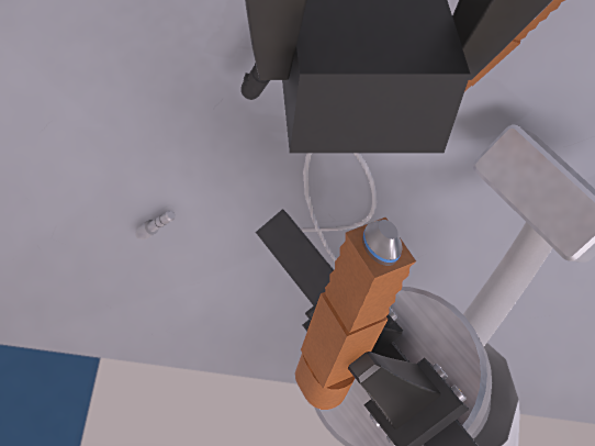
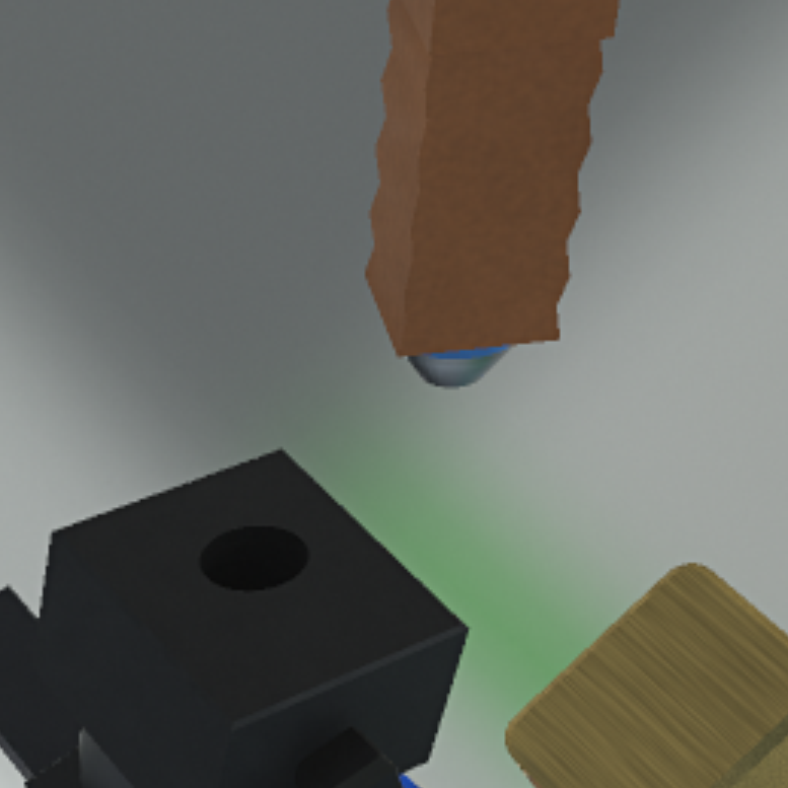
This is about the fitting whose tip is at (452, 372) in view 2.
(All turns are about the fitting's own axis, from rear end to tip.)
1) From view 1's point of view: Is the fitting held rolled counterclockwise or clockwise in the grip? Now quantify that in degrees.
clockwise, 7°
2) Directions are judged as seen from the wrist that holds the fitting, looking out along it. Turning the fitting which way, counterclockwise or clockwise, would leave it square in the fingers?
clockwise
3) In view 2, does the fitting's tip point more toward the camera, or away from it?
away
